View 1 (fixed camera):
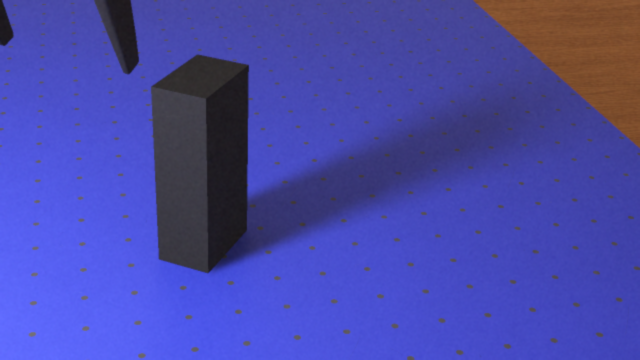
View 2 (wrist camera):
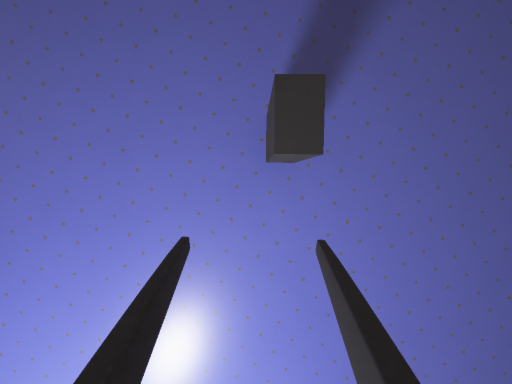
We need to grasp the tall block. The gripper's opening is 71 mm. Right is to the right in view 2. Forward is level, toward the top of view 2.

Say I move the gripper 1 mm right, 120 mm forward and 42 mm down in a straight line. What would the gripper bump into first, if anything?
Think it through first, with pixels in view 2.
Path of the gripper's tip: (253, 244) to (254, 59)
Height above the table: 152 mm to 110 mm
After 103 mm, a finger hits the tall block at (307, 96).
Answer: The tall block
